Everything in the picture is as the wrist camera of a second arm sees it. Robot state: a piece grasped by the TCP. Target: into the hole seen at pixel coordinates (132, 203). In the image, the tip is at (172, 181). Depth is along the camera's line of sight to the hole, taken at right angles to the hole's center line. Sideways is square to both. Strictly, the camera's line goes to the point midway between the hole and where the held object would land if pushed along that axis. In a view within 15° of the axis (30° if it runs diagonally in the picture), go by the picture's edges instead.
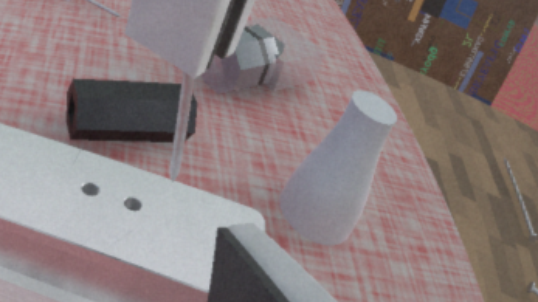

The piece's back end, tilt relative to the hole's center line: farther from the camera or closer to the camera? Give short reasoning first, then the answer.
Tip at (172, 181)
20 mm back along its center line: (183, 115)
If it were straight, that would be at (197, 111)
The difference has a component of 7.0 px closer to the camera
At about 2.73 px/mm, that's 7.0 / 2.73 = 2.6 mm
Its back end leans asin(2.6 / 20) = 7° that way, so its tip points farther from the camera
=> closer

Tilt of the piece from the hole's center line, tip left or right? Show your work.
Tip at (172, 181)
20 mm back along its center line: (183, 115)
If it were straight, that would be at (197, 111)
The difference has a component of 12.6 px left
At about 4.89 px/mm, that's 12.6 / 4.89 = 2.6 mm
Its back end leans asin(2.6 / 20) = 7° that way, so its tip points right
=> right

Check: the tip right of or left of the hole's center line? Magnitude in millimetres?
right, 7.4 mm

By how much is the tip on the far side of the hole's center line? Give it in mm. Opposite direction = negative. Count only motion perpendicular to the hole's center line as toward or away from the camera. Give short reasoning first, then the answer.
Tip at (172, 181), hole at (132, 203)
Gap along the axis ≈ 17.1 mm
Pushed straight in, it lands at (153, 231)
Its miss has a component of 18.6 px closer to the camera
Scale that way ≈ 2.82 px/mm
Offset = 18.6 / 2.82 = 6.6 mm
=> -6.6
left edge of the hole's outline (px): (124, 200)
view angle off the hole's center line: 46°
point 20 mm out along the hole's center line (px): (151, 144)
